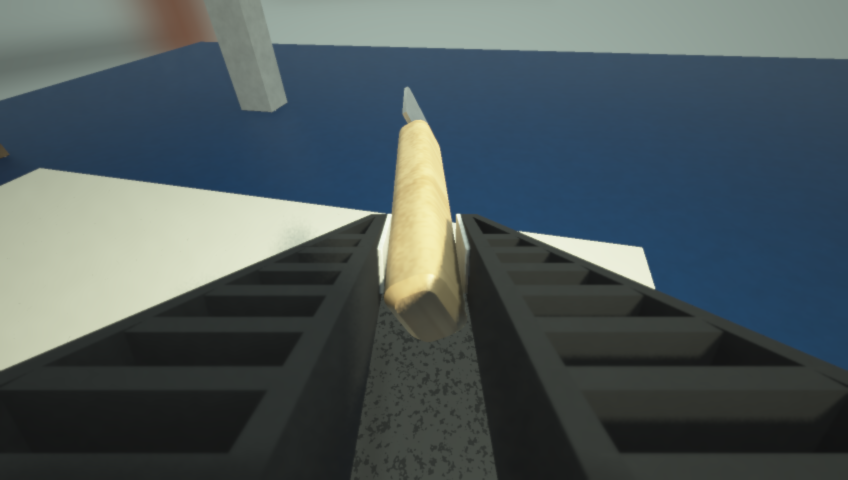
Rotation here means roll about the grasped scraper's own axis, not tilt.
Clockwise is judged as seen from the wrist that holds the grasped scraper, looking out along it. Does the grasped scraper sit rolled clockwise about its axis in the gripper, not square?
No

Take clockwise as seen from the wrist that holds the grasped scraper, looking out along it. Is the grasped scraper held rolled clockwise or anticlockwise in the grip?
Anticlockwise
